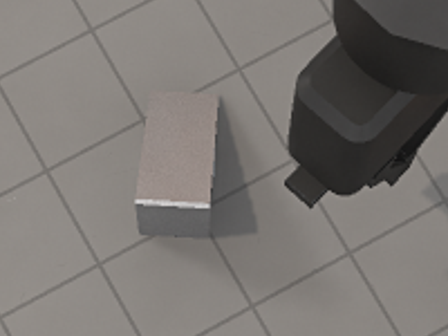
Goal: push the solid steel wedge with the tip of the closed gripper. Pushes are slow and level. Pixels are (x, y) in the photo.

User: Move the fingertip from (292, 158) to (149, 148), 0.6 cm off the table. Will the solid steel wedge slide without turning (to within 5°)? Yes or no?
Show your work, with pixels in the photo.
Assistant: In the photo, it goes mostly left.
The center of mass is at (177, 174). Projected to the push's height, it's at (177, 181).
The push's line passes above the center of mass.
Pushing left, above the center of mass, turns it counterclockwise.
Answer: No
